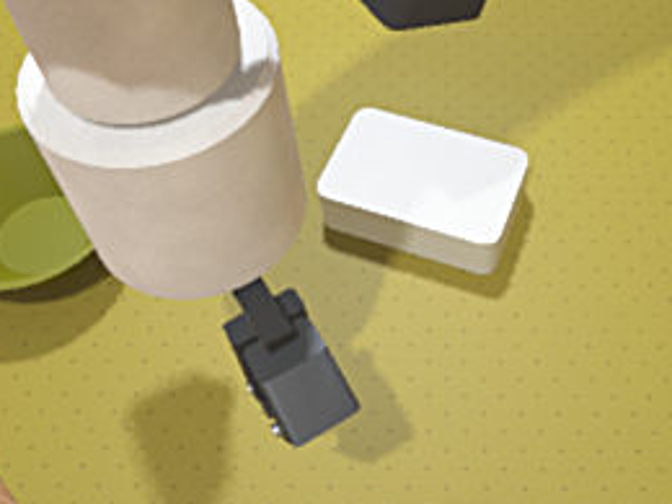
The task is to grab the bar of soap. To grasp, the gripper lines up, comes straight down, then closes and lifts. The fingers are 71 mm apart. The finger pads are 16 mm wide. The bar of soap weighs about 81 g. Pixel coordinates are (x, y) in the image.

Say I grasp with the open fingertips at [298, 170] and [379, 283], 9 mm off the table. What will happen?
It slips out as the fingers close.
